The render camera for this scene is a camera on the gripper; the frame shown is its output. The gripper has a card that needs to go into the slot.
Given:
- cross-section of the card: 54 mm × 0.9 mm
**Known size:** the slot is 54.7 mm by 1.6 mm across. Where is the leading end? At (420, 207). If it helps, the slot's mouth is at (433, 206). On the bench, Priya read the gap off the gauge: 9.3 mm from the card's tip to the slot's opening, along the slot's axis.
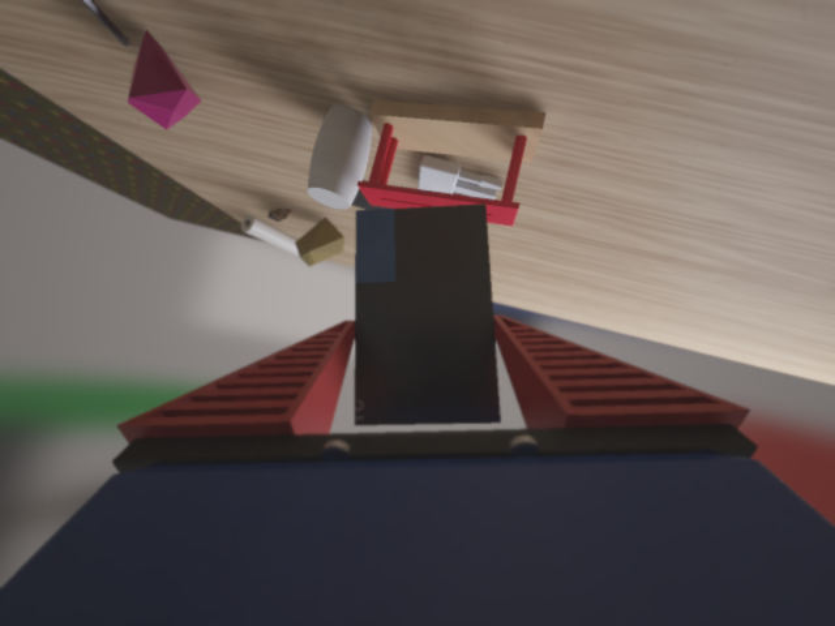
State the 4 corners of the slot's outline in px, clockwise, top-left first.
(380, 197), (489, 214), (489, 215), (381, 199)

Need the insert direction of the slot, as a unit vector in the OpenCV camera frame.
[0.24, -0.97, 0.08]

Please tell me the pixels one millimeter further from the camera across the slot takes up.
0.9

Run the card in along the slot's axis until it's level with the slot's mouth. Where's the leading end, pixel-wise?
(425, 186)

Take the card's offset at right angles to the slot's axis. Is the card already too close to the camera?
Yes

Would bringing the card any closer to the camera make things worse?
Yes

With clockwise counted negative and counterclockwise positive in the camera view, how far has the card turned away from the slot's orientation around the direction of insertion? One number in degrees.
-8°

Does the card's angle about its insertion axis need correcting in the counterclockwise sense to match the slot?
Yes.

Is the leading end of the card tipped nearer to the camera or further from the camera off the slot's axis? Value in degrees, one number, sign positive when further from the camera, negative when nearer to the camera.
6

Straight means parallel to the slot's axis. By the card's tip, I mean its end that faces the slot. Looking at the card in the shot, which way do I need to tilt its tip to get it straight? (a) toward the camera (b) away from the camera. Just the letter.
a

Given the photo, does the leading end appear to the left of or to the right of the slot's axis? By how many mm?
left, 5.5 mm

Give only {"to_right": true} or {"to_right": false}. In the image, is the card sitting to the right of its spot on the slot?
{"to_right": false}

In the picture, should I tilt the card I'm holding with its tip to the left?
No
